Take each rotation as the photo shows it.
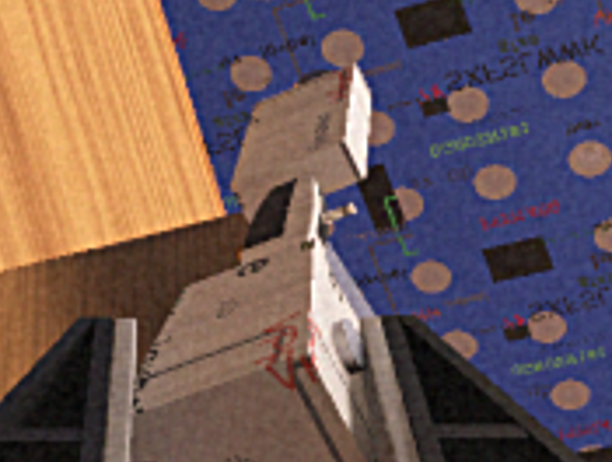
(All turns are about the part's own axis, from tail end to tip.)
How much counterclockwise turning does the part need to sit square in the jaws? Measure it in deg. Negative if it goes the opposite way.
-27

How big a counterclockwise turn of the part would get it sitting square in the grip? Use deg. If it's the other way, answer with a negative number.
-27
